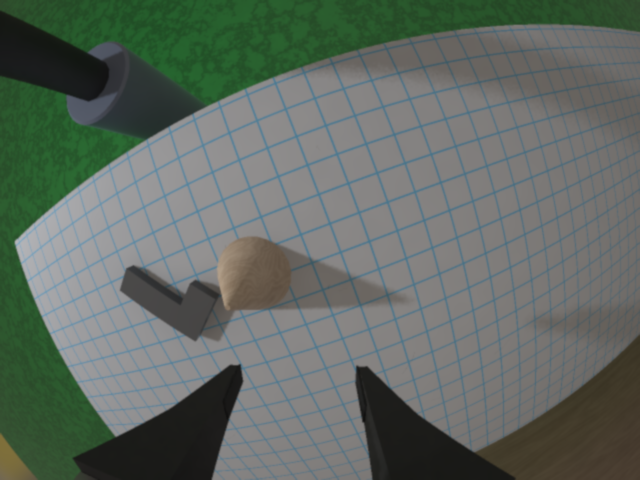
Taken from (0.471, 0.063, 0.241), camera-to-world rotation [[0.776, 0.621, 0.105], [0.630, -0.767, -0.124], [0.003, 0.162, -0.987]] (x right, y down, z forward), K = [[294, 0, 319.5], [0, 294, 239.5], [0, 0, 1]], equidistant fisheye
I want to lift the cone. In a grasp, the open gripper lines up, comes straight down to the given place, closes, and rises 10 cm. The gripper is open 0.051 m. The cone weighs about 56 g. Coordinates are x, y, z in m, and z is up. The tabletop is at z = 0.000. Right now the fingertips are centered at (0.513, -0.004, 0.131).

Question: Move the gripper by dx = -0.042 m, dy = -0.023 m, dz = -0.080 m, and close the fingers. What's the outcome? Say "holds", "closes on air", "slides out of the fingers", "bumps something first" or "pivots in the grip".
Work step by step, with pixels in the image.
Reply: Open fingertips: (205, 293) and (274, 295)
Their height above the table: 0.051 m
Way in: clear.
The fingers overlap it by 0.025 m from their tips.
Width at the pads: 0.023 m
Once gripped, the pads press on it about 20° from head-on.
Weight: about 56 g
Center of mass: (247, 281), 0.000 m horizontally from the middle of where it's gripped
The pads can hold that.
Answer: holds

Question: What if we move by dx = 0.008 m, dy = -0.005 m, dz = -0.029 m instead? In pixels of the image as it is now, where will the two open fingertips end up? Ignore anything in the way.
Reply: (260, 356) and (353, 356)

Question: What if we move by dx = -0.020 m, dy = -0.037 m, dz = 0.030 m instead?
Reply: (147, 427) and (261, 446)
